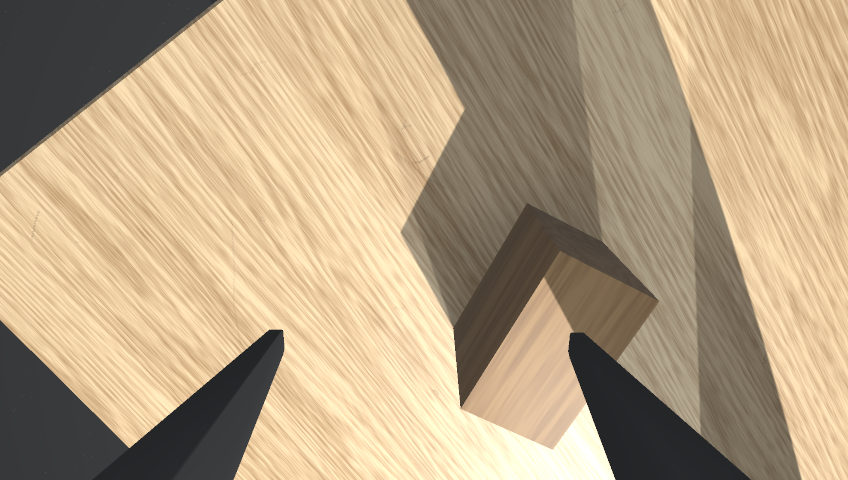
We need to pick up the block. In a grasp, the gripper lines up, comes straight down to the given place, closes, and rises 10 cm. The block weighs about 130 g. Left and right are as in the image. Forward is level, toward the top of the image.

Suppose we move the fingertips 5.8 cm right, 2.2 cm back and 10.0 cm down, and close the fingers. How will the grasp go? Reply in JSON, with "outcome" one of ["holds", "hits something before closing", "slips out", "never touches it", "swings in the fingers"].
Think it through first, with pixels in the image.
Open fingertips: (481, 272) and (642, 273)
Their height above the table: 3.0 cm
Way in: clear.
The fingers overlap it by 3.8 cm from their tips.
Width at the pads: 5.2 cm
Once gripped, the pads press on it about 10° from head-on.
Weight: about 130 g
Center of mass: (538, 316), 2.1 cm horizontally from the middle of where it's gripped
The pads can hold that.
Answer: {"outcome": "holds"}
